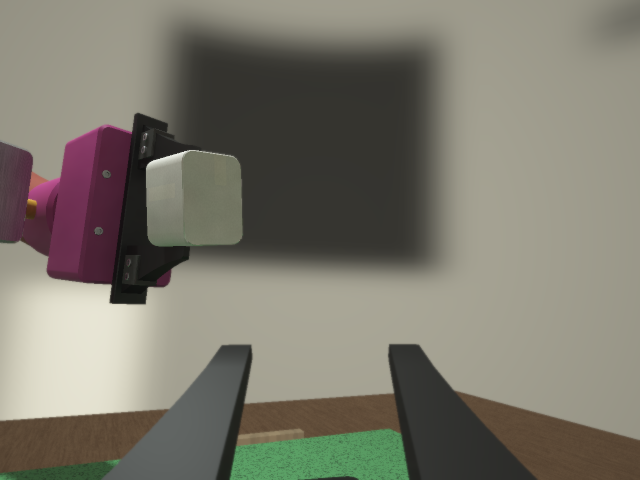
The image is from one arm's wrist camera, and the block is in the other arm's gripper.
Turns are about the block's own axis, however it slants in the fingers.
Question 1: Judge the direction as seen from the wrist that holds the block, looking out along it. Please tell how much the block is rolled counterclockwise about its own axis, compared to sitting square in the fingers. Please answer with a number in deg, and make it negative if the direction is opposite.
-9
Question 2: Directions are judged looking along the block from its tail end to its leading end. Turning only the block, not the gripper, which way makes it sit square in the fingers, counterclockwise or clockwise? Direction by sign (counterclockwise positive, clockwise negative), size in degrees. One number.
+9
